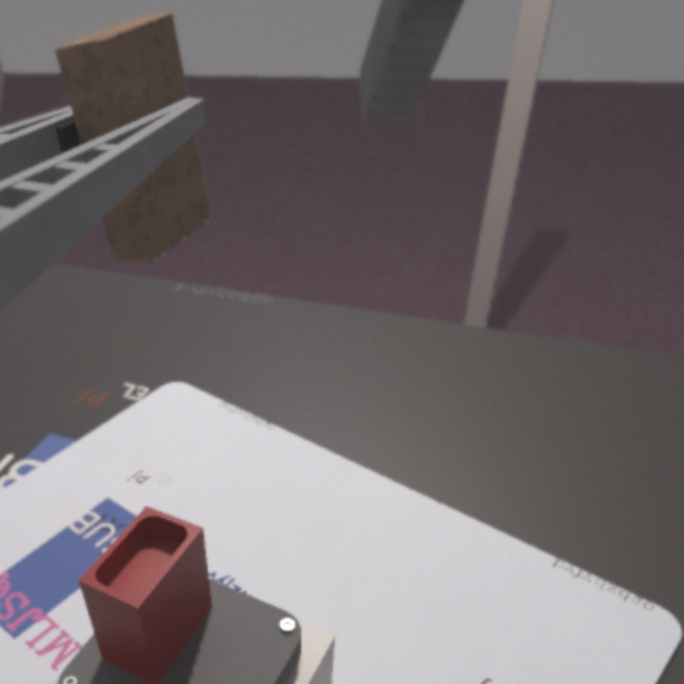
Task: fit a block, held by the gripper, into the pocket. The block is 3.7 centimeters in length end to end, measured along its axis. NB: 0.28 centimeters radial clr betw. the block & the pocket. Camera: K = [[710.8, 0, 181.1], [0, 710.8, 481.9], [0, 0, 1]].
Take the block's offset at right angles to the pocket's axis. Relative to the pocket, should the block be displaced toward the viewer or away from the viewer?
Toward the viewer
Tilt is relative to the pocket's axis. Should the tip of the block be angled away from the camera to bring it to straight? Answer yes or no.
yes
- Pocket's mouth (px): (142, 553)
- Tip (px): (164, 238)
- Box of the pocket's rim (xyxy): [88, 511, 193, 600]
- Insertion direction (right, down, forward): [0.10, 0.74, 0.66]
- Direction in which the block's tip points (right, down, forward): [0.22, 0.78, 0.59]
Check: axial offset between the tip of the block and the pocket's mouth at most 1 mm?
No
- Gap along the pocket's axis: 86.7 mm
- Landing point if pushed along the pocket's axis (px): (199, 533)
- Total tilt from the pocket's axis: 8.1°
